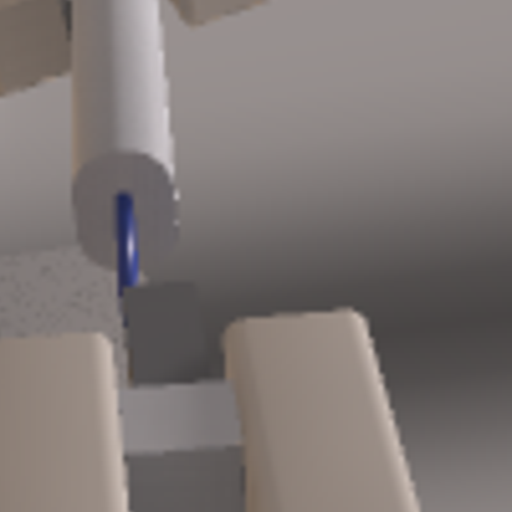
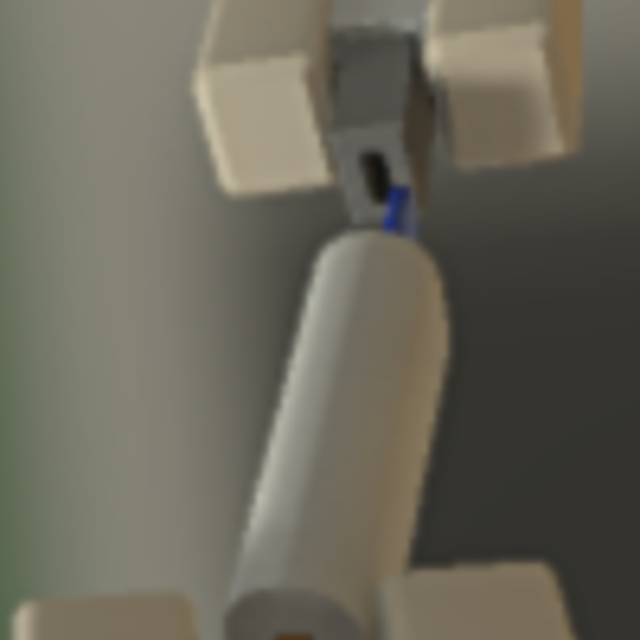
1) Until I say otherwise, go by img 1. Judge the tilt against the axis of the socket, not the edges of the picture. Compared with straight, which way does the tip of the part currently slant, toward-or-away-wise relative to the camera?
Away from the camera

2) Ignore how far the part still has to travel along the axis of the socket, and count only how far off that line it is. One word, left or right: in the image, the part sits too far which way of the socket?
left

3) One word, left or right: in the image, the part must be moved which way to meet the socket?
right

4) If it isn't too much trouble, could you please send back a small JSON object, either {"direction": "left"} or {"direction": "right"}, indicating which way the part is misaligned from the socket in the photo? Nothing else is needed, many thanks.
{"direction": "left"}

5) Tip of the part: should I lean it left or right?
Right.

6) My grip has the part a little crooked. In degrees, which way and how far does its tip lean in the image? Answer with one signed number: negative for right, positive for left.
3°

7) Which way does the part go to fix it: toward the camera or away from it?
Toward the camera, 0.9 mm.

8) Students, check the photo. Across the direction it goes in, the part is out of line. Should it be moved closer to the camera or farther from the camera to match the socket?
Closer

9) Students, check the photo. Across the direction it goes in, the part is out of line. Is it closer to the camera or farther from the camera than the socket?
Farther
